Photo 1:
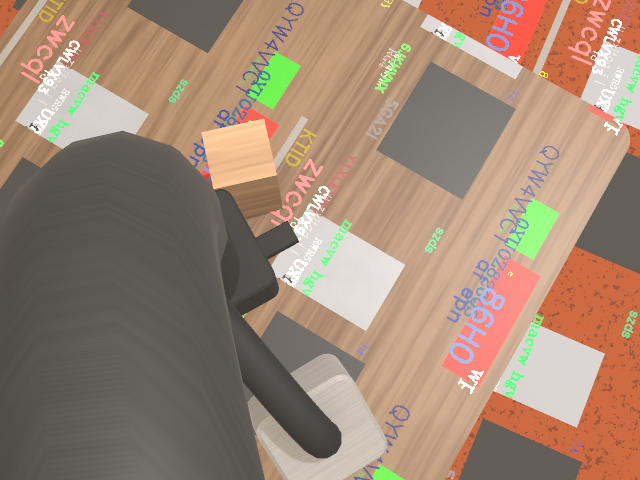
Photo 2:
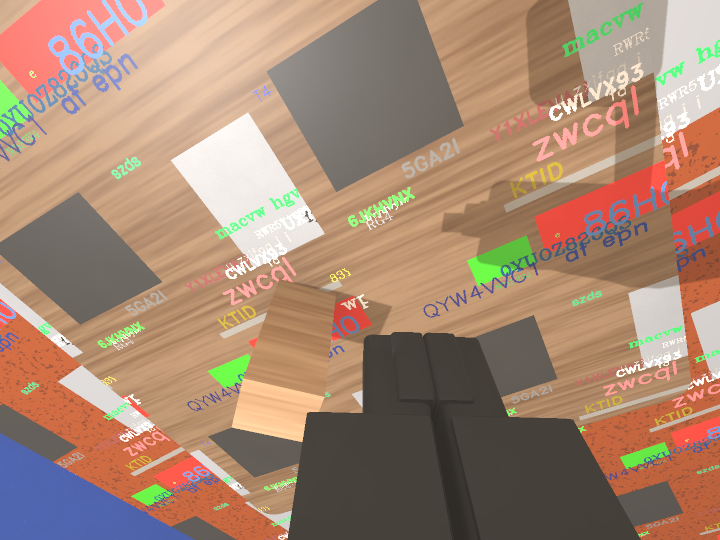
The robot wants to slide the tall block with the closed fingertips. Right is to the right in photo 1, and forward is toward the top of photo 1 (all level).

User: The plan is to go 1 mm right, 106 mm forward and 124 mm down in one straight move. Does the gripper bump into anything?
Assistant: Yes.
